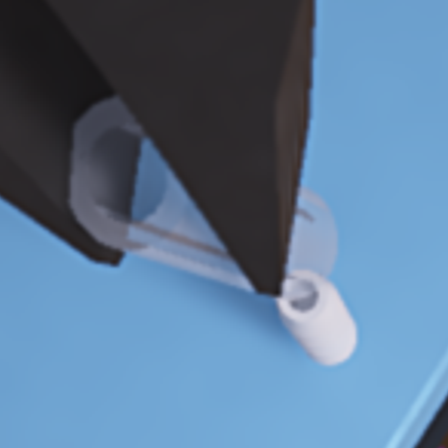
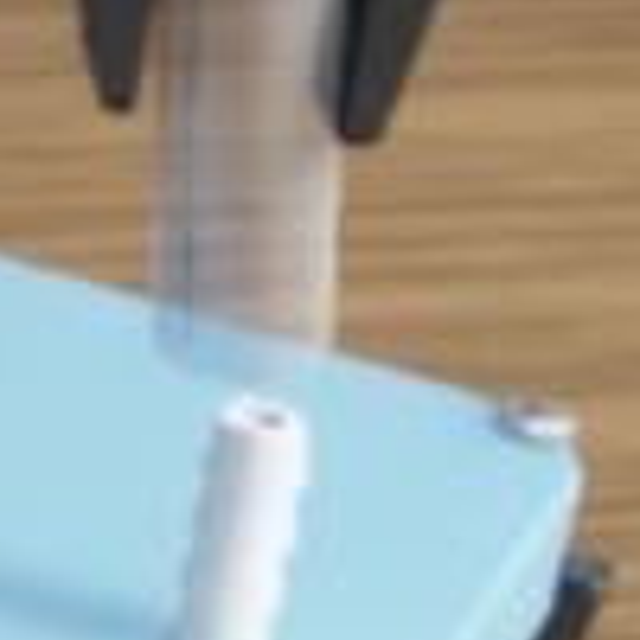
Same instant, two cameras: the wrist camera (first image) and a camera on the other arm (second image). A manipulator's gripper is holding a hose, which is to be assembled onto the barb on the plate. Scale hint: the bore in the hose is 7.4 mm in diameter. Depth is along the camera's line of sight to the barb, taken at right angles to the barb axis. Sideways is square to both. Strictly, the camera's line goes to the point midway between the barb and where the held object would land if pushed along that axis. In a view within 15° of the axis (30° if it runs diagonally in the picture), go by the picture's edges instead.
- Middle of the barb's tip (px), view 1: (302, 295)
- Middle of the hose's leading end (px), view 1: (287, 242)
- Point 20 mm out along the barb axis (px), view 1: (265, 237)
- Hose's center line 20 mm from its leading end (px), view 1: (204, 207)
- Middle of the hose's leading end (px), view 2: (241, 339)
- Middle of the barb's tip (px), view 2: (262, 418)
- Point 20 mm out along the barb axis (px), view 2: (321, 133)
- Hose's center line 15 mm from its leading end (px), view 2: (246, 141)
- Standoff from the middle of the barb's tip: 3.7 mm
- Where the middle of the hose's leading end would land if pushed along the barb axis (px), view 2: (231, 389)
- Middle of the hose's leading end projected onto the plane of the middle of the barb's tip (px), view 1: (293, 252)
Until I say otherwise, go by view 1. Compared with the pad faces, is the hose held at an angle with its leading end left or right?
Right
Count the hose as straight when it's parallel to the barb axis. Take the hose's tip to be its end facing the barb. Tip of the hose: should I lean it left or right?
Left.
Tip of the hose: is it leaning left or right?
Right.
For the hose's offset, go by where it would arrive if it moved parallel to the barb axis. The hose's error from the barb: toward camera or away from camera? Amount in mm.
Away from camera, 4.3 mm.
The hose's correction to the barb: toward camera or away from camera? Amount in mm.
Toward camera, 4.3 mm.
